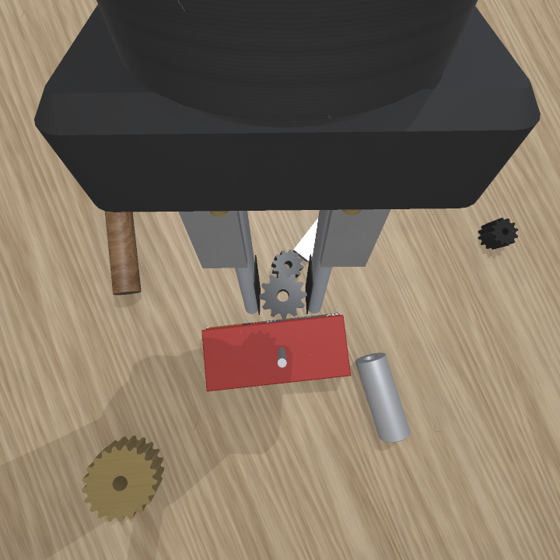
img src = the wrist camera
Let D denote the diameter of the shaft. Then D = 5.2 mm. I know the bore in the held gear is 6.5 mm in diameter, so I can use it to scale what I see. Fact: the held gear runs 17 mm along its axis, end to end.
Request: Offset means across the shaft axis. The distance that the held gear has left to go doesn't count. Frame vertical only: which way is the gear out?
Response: Toward the top
